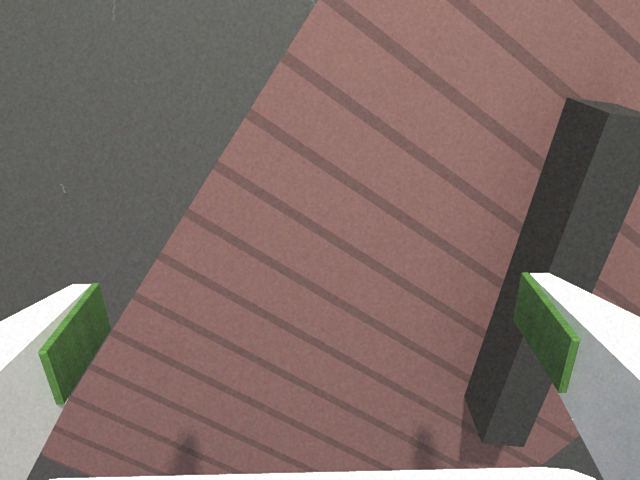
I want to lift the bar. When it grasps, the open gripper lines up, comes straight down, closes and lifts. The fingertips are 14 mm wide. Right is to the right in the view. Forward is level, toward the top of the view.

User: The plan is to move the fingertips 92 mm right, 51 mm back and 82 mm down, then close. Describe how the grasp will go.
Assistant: It's held firmly, and lifts cleanly.

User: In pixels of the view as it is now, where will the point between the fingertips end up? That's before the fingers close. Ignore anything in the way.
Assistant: [517, 295]

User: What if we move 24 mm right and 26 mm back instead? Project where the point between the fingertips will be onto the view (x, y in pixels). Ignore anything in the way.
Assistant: [399, 378]

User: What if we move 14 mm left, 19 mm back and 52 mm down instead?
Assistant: [274, 266]
